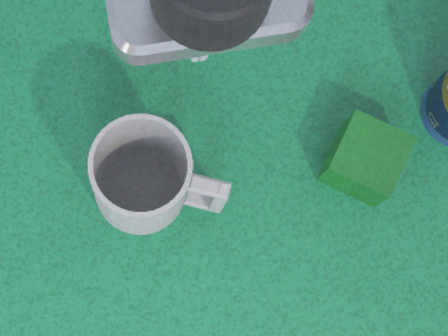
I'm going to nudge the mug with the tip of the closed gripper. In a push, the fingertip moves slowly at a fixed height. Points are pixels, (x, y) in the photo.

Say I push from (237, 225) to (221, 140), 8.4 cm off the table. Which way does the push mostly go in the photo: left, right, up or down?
up

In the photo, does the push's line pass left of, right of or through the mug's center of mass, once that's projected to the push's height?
Right of it

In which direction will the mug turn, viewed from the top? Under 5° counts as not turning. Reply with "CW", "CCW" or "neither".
CCW
